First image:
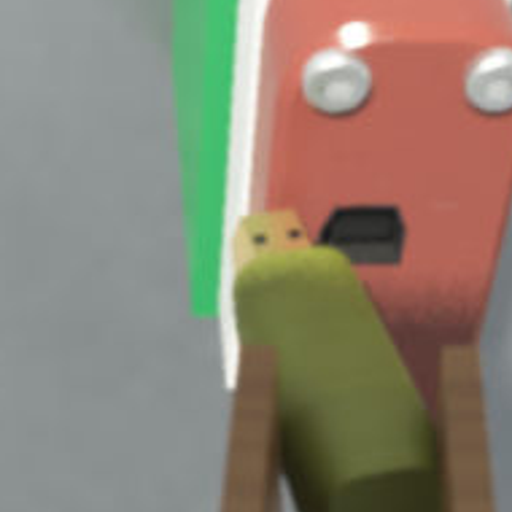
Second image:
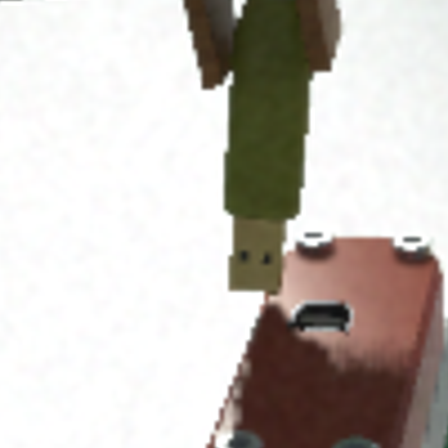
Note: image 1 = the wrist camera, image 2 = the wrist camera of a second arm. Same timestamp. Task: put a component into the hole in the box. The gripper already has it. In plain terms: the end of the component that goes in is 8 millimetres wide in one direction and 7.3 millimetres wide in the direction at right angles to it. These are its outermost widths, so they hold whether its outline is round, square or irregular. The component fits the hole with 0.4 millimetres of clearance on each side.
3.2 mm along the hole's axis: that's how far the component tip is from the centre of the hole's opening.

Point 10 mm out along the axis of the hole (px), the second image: (318, 259)

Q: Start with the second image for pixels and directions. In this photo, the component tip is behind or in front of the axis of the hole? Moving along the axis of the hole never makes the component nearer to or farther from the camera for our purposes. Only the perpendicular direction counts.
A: Behind

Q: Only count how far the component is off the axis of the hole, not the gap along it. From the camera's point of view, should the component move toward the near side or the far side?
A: Toward the near side.
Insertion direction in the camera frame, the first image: [-0.14, -0.65, 0.75]
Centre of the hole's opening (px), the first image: (362, 235)
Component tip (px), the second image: (255, 286)

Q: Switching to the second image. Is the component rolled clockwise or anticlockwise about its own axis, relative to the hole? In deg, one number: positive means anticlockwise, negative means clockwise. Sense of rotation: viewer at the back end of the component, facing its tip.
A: 5

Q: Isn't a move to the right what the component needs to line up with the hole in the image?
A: Yes
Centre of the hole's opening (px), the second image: (322, 315)
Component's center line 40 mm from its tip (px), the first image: (368, 476)
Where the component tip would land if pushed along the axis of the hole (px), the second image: (257, 304)
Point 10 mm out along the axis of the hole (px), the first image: (376, 302)
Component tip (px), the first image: (268, 242)
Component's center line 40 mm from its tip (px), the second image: (275, 28)
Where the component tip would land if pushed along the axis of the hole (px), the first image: (265, 221)

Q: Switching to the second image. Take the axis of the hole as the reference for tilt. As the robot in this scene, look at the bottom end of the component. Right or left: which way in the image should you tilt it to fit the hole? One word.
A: right

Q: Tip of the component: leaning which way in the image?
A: Left

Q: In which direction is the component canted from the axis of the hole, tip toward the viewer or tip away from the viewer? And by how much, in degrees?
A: Toward, 14°

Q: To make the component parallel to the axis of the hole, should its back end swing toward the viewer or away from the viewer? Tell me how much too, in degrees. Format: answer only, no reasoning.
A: Toward, 14°
